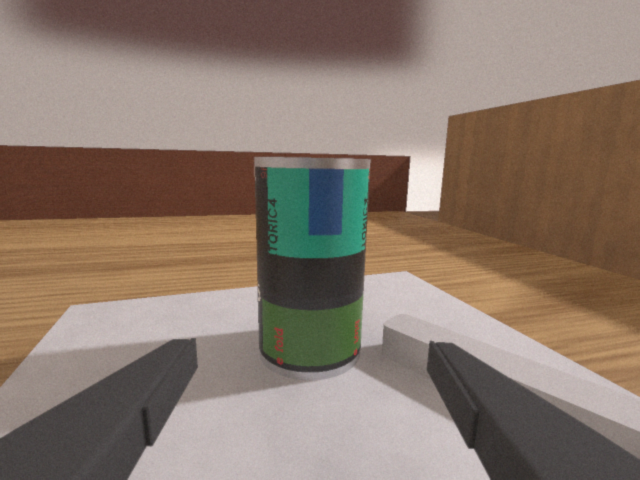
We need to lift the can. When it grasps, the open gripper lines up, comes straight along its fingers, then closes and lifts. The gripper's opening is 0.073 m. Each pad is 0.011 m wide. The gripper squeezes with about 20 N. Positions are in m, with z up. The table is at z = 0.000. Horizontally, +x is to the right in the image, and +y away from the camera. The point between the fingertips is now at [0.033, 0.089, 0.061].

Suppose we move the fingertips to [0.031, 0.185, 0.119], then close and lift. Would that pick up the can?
Yes
